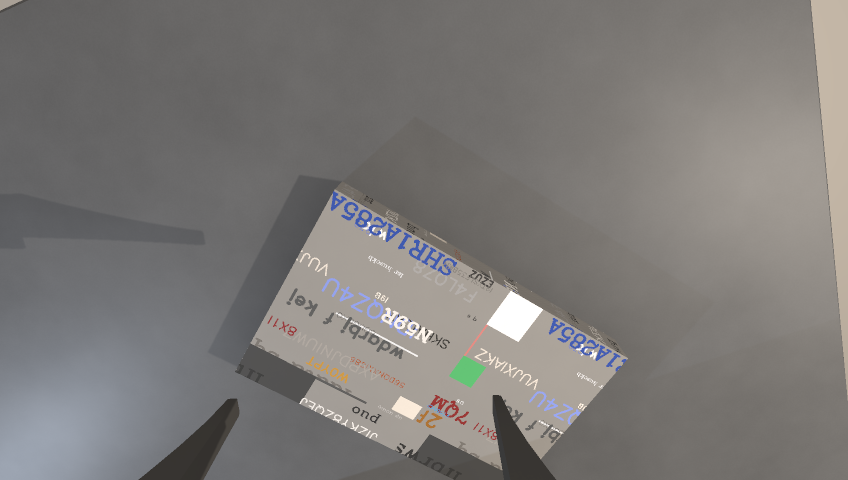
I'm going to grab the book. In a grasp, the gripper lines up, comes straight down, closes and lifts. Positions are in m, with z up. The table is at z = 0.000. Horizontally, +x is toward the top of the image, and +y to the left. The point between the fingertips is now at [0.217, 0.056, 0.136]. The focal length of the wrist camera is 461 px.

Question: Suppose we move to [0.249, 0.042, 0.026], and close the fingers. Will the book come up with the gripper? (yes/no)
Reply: no

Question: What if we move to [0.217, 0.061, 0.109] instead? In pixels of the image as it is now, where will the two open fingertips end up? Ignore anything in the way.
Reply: [252, 362] and [471, 358]

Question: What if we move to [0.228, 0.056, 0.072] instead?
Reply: [288, 300] and [477, 296]

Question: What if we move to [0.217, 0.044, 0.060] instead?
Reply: [320, 308] and [498, 305]

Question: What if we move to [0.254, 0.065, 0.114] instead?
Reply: [225, 284] and [466, 279]
